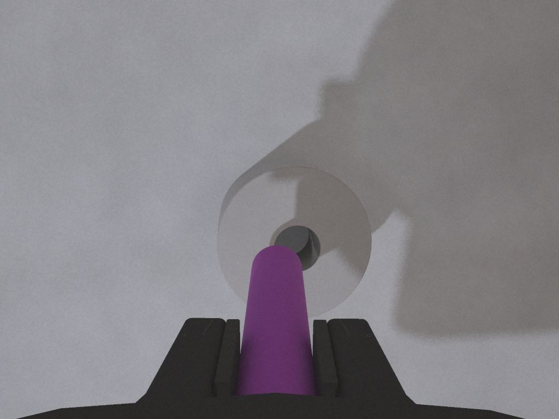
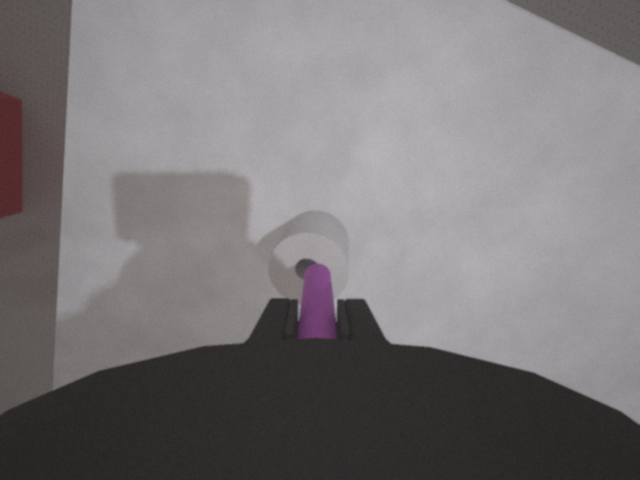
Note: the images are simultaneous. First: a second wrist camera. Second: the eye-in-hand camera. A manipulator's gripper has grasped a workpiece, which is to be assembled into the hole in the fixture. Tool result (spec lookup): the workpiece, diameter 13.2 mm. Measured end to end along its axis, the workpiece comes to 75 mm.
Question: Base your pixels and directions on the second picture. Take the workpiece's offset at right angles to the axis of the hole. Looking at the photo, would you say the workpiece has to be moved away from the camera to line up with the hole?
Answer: Yes

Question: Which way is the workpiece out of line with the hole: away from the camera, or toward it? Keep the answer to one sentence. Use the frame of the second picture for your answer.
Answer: It is out of line toward the camera.

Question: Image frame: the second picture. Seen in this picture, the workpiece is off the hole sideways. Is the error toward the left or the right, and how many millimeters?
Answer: Toward the right, 6.0 mm

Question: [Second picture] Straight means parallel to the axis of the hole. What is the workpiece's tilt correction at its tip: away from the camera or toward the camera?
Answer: The tip needs 8° toward the camera.

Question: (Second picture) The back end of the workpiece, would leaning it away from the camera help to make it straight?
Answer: Yes

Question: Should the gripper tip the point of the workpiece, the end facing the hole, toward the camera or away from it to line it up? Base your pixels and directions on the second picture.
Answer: Toward the camera

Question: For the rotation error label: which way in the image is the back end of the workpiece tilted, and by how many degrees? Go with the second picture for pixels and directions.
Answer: Right, 4°
